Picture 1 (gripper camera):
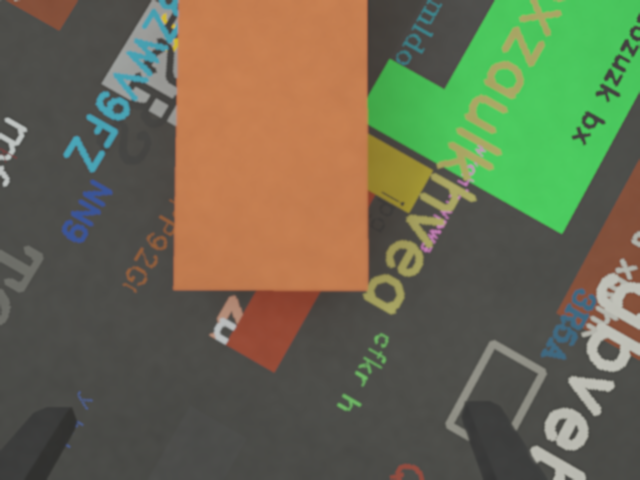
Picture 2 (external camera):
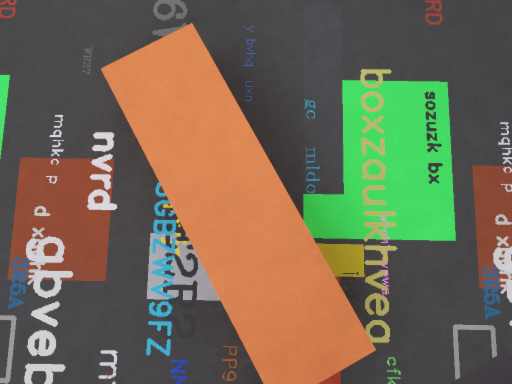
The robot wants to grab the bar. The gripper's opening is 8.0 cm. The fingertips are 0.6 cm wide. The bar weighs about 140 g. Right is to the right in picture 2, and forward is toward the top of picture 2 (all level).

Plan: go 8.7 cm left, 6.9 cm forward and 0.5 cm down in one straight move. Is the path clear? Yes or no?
No
